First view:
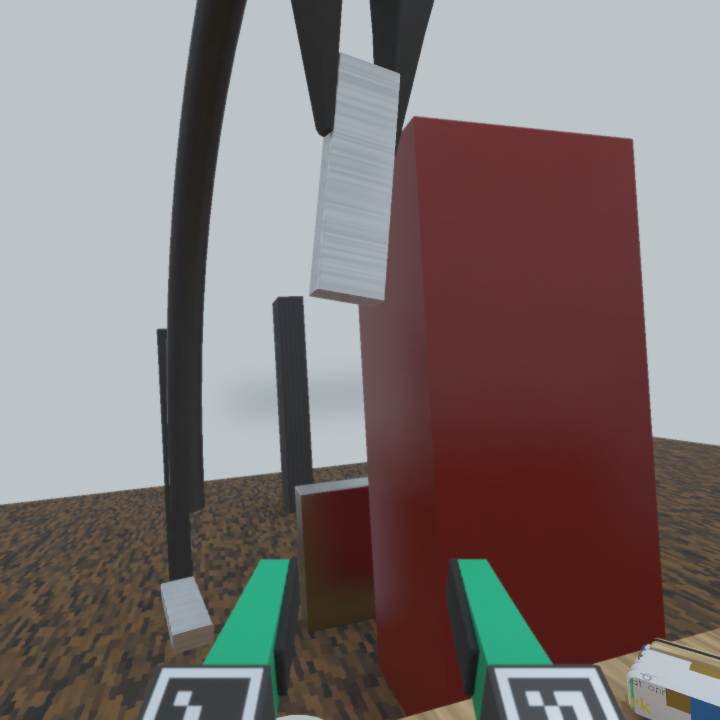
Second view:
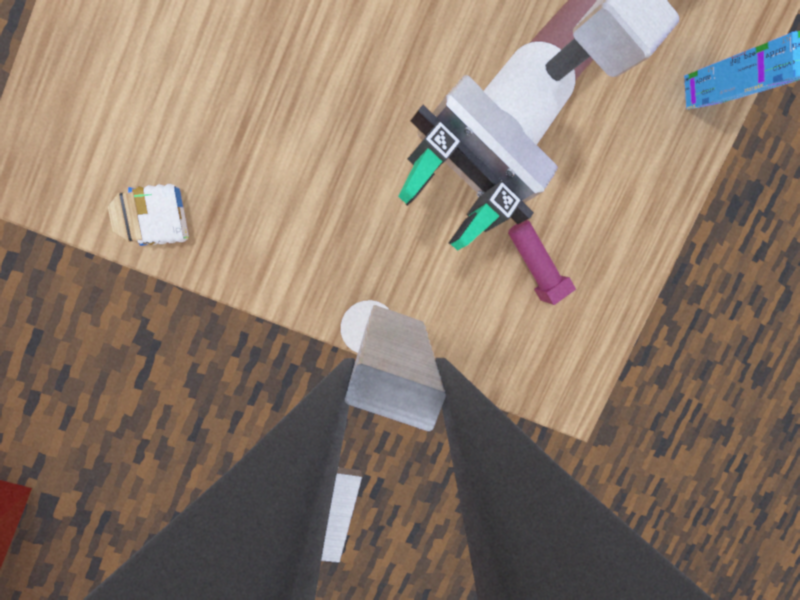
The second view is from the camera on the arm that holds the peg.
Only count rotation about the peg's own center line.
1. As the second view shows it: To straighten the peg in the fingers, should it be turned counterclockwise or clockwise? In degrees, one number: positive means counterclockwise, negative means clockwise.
+20

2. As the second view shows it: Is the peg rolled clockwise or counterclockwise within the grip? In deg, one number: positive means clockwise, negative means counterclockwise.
+20

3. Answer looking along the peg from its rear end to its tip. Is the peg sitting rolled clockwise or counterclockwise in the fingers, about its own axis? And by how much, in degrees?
clockwise, 20 degrees

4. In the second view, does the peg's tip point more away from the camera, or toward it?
away
